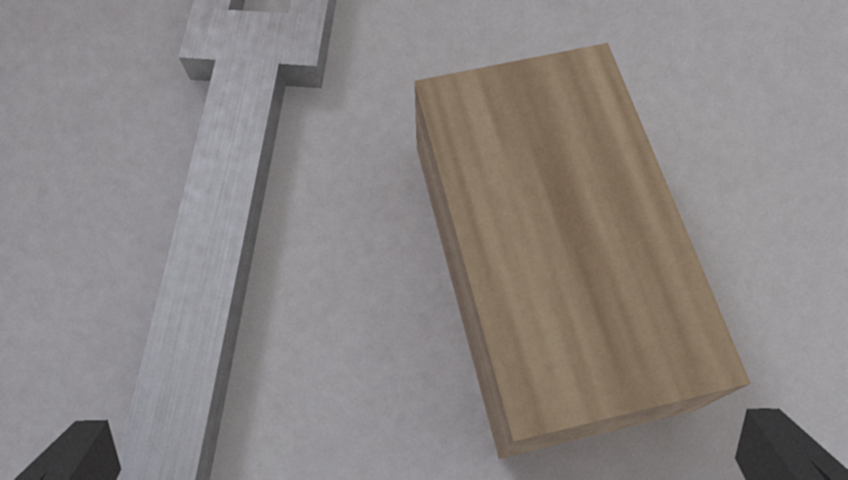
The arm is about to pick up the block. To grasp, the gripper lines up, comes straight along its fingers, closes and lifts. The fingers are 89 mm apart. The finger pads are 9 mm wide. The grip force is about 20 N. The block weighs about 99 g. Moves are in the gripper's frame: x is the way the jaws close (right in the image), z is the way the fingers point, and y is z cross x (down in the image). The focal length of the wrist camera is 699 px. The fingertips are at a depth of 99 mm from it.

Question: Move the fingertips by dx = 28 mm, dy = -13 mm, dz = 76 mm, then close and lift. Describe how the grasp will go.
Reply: The fingers miss it, and close on air.

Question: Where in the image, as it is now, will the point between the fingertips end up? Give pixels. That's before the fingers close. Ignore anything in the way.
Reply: [543, 161]
